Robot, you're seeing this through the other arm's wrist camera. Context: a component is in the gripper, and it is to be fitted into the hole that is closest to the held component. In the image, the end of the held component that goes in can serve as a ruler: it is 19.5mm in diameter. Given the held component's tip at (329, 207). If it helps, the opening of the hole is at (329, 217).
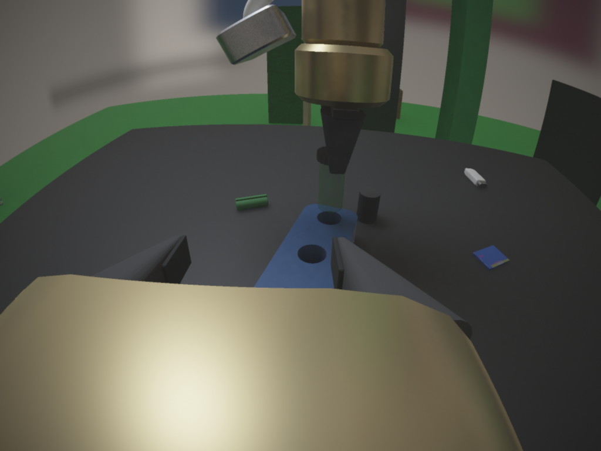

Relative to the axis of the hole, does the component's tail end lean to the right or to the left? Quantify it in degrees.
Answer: 0 degrees
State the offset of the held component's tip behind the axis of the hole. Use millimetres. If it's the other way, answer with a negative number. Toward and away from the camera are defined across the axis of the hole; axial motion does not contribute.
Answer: 0.1
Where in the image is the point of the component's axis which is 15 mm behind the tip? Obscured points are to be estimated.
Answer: (331, 190)
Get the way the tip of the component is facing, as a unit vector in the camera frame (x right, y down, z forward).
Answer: [0.00, 0.81, 0.58]
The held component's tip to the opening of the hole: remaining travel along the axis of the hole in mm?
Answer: 10.1 mm
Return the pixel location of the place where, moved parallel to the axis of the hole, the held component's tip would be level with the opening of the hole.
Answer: (329, 217)
